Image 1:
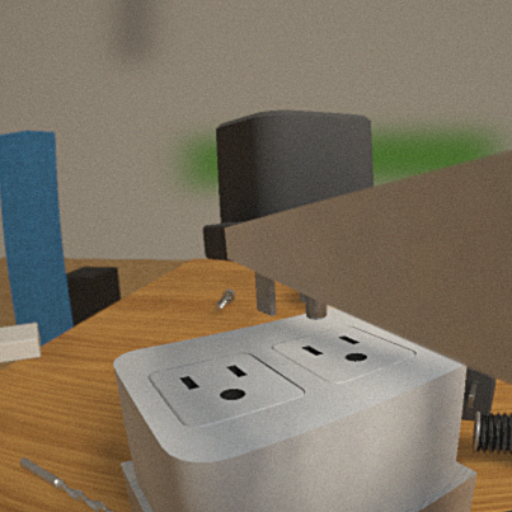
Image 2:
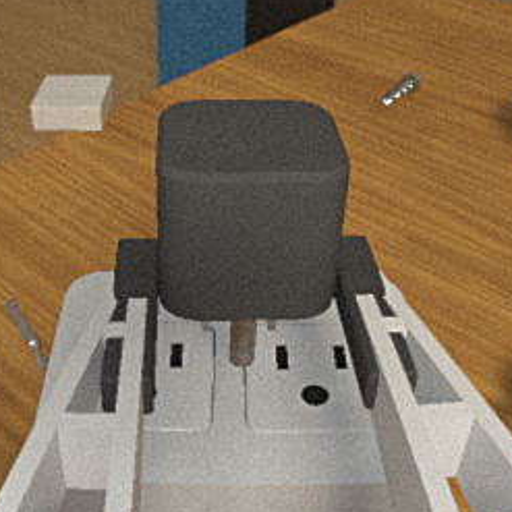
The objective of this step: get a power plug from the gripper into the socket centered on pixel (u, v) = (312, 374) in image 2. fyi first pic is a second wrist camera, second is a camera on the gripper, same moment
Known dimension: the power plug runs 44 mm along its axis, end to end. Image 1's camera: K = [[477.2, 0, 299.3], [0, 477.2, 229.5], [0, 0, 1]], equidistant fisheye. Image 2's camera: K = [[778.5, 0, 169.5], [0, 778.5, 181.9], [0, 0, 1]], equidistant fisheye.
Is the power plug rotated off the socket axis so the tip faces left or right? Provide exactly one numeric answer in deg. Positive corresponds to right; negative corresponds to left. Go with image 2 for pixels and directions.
0
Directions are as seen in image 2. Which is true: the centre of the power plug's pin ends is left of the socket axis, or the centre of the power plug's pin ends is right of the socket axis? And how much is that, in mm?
Left, 15.4 mm
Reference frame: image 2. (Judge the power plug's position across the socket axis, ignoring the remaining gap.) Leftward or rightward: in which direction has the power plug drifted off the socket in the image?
Leftward
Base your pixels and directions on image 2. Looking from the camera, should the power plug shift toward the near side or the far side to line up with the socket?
Far side
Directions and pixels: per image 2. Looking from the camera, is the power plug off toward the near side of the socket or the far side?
Near side
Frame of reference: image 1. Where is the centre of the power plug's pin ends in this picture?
(301, 312)
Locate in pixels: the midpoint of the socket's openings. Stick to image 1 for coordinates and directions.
(342, 350)
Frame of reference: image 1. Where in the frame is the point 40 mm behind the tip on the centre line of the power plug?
(293, 139)
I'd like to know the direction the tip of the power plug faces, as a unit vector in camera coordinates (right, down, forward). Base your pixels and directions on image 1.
[0.05, 0.99, 0.10]
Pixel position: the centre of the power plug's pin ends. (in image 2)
(239, 339)
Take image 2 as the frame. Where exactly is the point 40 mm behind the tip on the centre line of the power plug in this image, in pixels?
(249, 156)
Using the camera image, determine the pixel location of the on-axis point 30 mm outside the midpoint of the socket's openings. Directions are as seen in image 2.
(328, 265)
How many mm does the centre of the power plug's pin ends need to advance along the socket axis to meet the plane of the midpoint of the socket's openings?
15.6 mm
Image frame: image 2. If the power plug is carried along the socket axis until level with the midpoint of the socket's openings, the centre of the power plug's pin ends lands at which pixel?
(236, 392)
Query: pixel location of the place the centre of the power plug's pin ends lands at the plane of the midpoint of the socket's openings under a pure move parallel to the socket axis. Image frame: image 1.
(303, 372)
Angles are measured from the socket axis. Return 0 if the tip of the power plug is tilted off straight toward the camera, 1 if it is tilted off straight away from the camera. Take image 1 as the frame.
0
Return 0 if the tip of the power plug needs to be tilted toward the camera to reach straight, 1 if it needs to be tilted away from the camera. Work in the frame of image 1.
1
